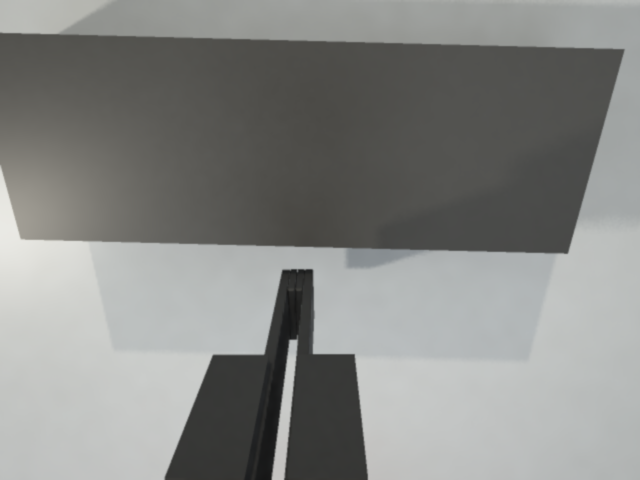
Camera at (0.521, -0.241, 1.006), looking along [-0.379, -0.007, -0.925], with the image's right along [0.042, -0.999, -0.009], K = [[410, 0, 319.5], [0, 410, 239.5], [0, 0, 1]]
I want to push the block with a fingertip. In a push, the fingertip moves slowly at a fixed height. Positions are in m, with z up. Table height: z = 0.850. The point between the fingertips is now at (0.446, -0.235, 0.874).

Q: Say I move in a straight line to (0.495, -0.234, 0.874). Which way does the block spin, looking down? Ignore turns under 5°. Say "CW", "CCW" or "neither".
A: neither
